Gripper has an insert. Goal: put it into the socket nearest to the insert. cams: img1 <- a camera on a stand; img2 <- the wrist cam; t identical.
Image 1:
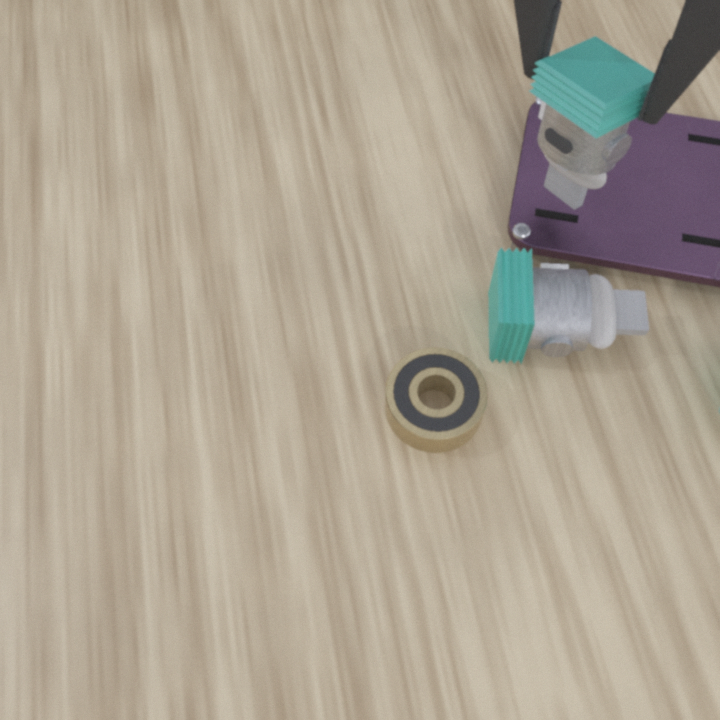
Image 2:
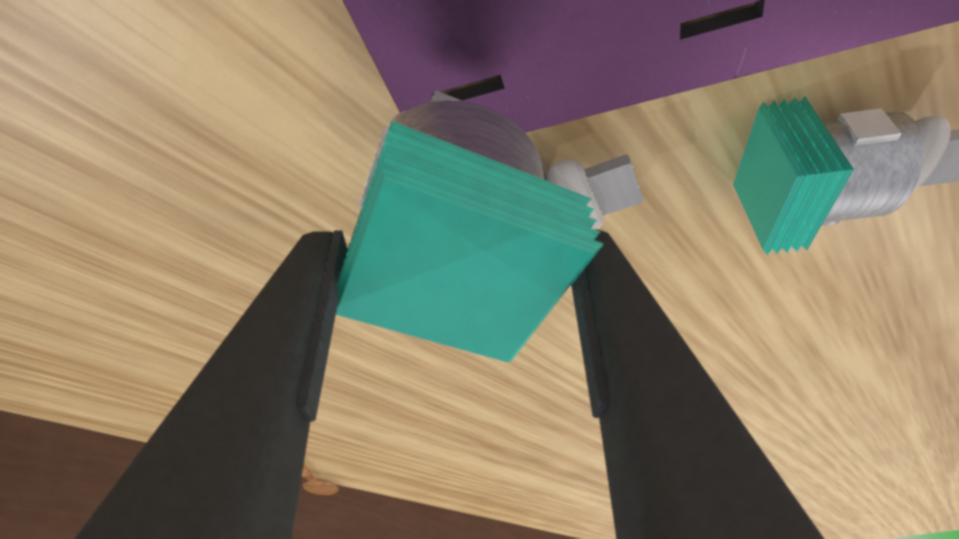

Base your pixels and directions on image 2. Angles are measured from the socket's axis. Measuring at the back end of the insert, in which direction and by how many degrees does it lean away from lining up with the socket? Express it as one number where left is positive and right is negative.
+2°
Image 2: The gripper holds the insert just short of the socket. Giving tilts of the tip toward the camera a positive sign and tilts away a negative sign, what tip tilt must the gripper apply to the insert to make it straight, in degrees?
+11°
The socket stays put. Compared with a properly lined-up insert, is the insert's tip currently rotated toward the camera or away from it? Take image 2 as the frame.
The tip is rotated 11° away from the camera.
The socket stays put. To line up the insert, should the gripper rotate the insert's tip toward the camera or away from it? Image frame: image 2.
Rotate the tip 11° toward the camera.
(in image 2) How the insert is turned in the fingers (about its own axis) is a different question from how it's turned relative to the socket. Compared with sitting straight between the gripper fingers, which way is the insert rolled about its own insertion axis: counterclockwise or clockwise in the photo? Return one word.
clockwise
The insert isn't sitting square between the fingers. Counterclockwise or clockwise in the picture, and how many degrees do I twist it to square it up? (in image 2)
Counterclockwise, 23°
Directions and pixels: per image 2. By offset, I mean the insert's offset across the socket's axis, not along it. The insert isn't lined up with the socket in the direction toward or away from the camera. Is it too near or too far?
Too near
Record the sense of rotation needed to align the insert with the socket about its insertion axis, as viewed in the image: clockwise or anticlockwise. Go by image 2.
anticlockwise
